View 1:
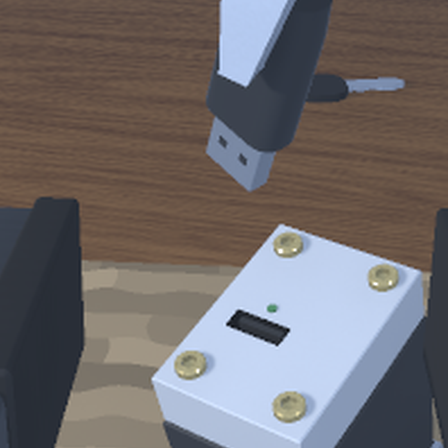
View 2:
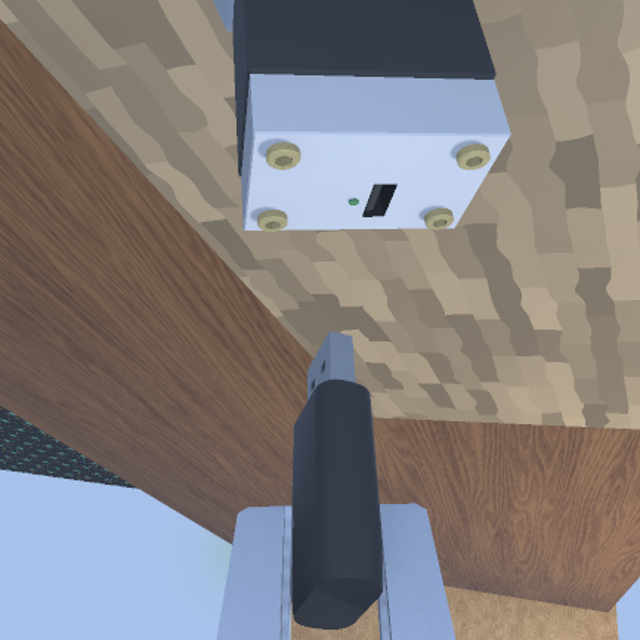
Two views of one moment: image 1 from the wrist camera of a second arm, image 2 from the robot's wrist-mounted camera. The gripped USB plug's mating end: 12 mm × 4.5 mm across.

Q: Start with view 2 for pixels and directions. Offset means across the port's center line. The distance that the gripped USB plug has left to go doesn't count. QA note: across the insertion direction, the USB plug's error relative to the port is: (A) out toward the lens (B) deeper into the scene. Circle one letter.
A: B
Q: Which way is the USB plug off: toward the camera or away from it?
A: Away from the camera, 4.5 mm.
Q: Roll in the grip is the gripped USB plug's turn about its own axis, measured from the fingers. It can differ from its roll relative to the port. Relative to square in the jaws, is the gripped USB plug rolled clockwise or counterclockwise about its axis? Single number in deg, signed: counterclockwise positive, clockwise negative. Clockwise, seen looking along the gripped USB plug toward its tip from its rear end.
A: -21
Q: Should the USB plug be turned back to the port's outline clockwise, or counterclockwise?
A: counterclockwise
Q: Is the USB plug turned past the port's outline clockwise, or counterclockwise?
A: clockwise
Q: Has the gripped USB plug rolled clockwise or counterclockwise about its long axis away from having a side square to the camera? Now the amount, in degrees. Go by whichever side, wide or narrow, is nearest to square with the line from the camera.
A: Clockwise, 22°
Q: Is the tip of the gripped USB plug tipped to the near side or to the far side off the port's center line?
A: Far side
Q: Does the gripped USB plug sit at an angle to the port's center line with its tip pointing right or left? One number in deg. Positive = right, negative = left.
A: 3
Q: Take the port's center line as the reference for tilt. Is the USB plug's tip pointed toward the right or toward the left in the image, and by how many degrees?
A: Toward the right, 3°
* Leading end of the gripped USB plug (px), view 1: [235, 168]
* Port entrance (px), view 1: [257, 327]
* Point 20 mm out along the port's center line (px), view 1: [241, 253]
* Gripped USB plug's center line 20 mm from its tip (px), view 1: [258, 86]
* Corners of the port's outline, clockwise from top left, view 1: [238, 308], [291, 329], [278, 346], [224, 325]
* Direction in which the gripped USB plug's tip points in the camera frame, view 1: [-0.18, 0.70, 0.69]
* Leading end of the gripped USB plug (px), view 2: [329, 353]
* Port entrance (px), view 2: [379, 200]
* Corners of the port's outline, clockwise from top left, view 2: [374, 183], [398, 183], [384, 216], [361, 217]
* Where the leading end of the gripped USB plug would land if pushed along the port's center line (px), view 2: [315, 221]
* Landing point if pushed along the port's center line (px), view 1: [257, 274]
